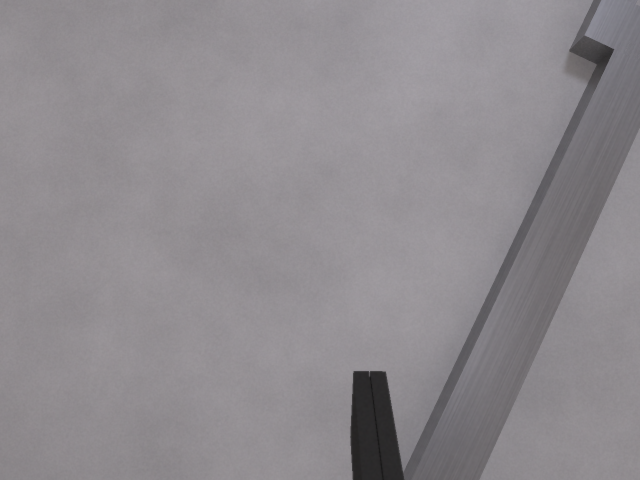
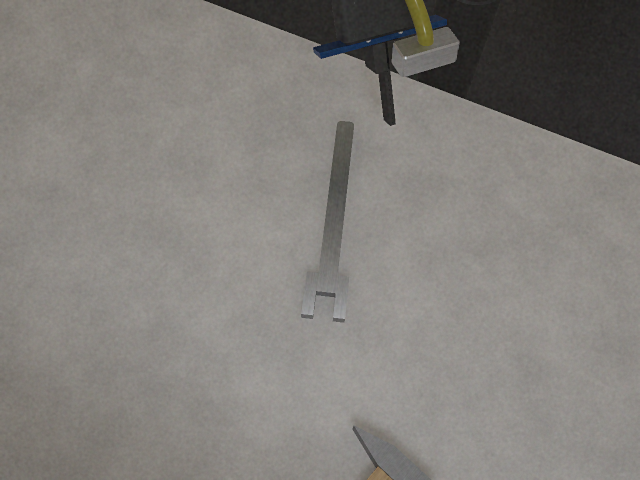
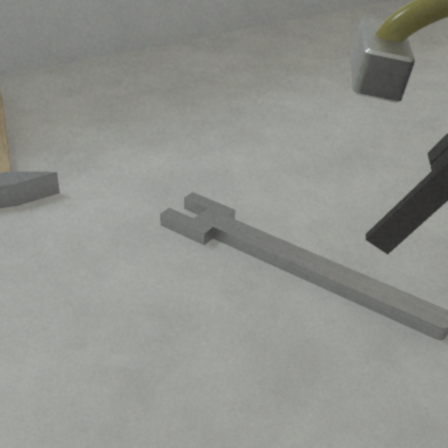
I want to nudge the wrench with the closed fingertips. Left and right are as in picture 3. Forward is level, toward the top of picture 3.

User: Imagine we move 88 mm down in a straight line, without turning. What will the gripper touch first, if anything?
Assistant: The table
